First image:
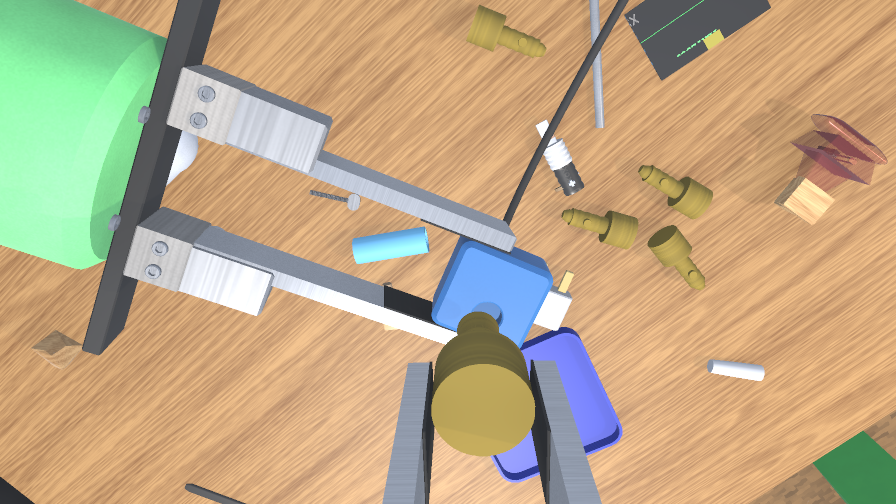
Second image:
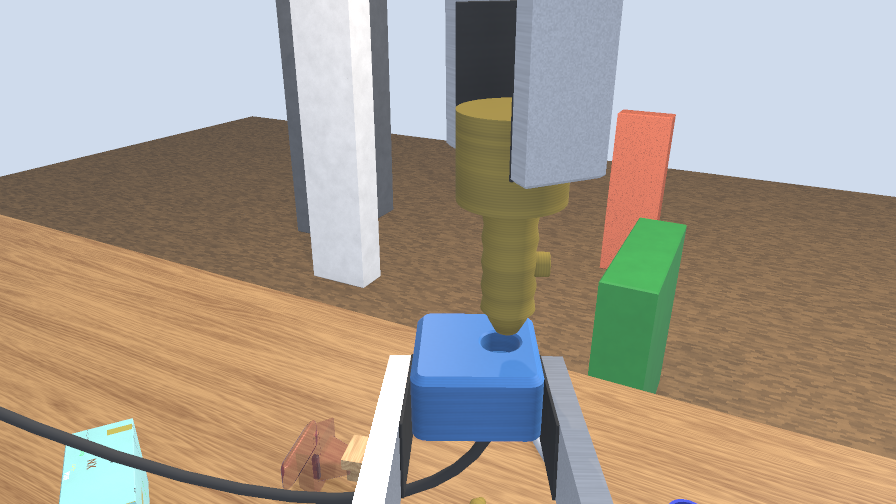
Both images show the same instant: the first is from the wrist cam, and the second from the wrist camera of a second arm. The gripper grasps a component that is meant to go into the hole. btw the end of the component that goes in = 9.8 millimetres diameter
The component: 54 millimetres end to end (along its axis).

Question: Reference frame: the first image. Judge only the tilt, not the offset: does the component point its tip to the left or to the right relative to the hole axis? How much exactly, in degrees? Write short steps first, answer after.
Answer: Tip at (477, 323)
50 mm back along its center line: (482, 402)
If it were straight, that would be at (484, 403)
The difference has a component of 1.8 px to the left
At about 4.05 px/mm, that's 1.8 / 4.05 = 0.4 mm
Its rear end leans asin(0.4 / 50) = 0° that way
Final answer: 0°
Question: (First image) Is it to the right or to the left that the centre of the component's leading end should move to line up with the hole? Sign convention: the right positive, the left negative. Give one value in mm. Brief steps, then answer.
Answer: Tip at (477, 323), hole at (486, 316)
Gap along the axis ≈ 5.4 mm
Pushed straight in, it lands at (476, 316)
Its miss has a component of 9.8 px to the left
Scale that way ≈ 3.0 px/mm
Offset = 9.8 / 3.0 = 3.3 mm
Final answer: +3.3
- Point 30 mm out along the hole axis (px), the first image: (492, 357)
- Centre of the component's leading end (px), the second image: (506, 328)
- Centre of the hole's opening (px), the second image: (500, 340)
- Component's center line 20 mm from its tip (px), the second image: (509, 255)
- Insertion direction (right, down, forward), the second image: [0.01, 0.92, 0.40]
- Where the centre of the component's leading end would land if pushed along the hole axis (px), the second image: (506, 347)
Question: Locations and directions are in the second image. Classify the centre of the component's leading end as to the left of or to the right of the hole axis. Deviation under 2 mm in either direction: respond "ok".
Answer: ok
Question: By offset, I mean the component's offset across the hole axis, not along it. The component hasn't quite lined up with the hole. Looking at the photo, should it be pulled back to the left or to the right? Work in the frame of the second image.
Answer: It should be pulled back to the left.
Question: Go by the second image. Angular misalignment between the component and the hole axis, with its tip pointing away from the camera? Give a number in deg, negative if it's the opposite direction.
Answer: +1
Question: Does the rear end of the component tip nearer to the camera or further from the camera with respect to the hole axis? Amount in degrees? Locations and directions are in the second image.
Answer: 1° nearer
